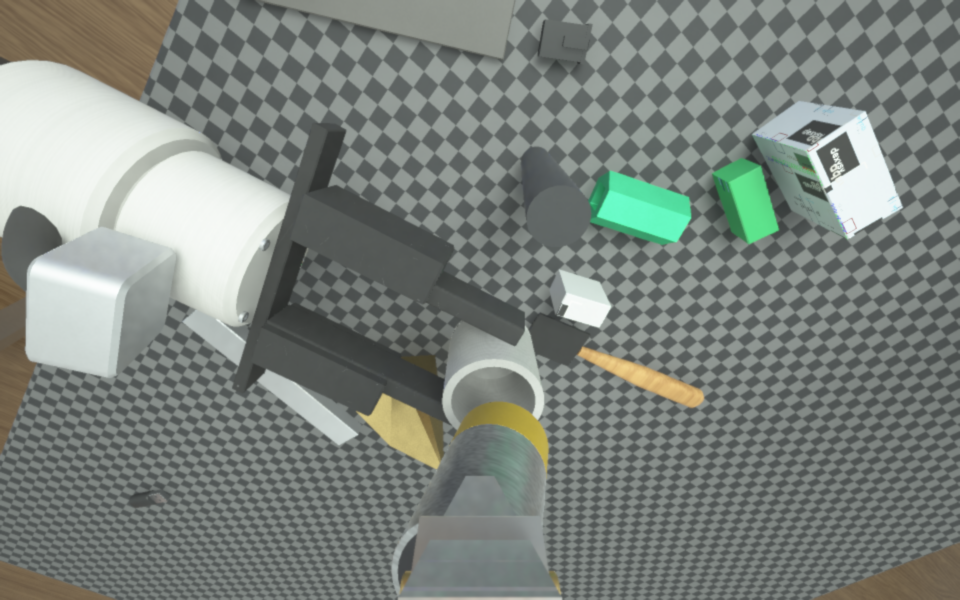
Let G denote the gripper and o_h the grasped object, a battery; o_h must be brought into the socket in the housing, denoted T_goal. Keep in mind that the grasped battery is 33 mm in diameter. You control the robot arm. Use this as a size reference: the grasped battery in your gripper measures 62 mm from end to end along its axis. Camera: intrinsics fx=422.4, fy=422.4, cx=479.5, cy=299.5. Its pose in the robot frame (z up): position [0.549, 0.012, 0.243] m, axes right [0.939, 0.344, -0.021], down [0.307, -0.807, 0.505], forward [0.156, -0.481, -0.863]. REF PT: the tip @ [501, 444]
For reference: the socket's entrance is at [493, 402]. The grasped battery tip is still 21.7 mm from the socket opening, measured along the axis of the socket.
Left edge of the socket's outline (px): [451, 404]
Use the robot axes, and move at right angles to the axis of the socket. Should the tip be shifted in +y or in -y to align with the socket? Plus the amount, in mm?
+y, 0.7 mm
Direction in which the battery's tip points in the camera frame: [0.20, -0.17, 0.97]
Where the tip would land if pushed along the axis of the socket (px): [499, 405]
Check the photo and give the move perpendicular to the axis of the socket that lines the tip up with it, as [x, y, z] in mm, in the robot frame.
[-2.9, 0.7, -0.1]
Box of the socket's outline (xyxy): [451, 366, 535, 435]
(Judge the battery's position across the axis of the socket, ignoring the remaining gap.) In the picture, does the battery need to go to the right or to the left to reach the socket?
It needs to go to the left.
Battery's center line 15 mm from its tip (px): [495, 467]
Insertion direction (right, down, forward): [0.00, -0.41, 0.91]
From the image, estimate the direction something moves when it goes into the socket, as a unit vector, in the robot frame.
[0.02, -0.11, -0.99]
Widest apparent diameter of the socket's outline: 84 px
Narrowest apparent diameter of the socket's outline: 69 px
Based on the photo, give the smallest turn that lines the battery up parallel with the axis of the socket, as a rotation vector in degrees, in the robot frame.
[9, 15, -2]
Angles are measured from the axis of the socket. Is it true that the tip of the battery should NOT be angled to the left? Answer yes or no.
no
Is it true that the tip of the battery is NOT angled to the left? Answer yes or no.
yes
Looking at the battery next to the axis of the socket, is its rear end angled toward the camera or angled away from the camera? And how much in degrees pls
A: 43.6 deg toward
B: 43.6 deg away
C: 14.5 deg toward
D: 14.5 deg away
C
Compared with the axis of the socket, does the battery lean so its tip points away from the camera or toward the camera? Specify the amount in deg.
Away, 14.5 deg
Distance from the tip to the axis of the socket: 3.0 mm
